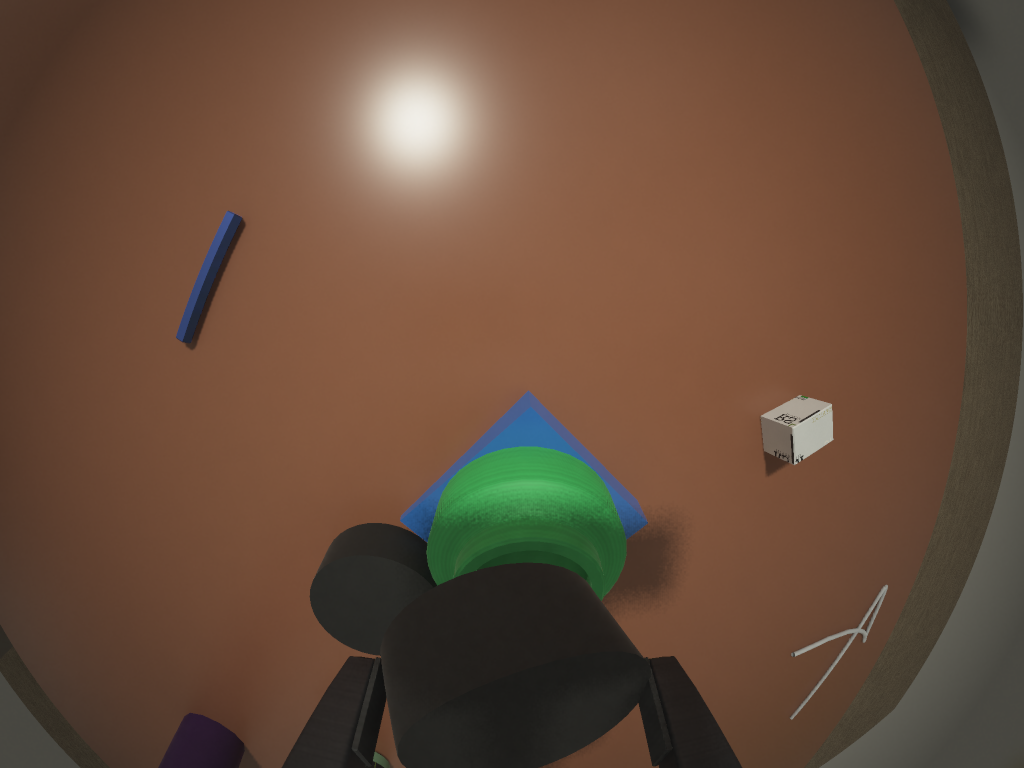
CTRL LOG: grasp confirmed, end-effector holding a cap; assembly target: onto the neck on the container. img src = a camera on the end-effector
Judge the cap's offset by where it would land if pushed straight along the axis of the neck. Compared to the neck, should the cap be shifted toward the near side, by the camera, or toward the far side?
Toward the far side, 15.9 mm.

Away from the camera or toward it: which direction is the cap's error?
Toward the camera.

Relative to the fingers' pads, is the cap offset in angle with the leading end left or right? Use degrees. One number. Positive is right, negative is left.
-19

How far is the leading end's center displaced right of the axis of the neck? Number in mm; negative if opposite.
-10.1

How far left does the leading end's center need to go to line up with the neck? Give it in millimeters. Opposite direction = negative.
-10.1

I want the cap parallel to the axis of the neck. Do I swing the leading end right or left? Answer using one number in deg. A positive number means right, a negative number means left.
19
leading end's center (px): (494, 644)
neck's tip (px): (529, 597)
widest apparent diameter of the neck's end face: 148 px
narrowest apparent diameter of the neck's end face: 98 px
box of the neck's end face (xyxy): [454, 542, 602, 640]
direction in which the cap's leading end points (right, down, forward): [-0.32, -0.28, 0.90]
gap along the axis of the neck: 32.5 mm
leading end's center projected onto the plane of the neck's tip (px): (497, 563)
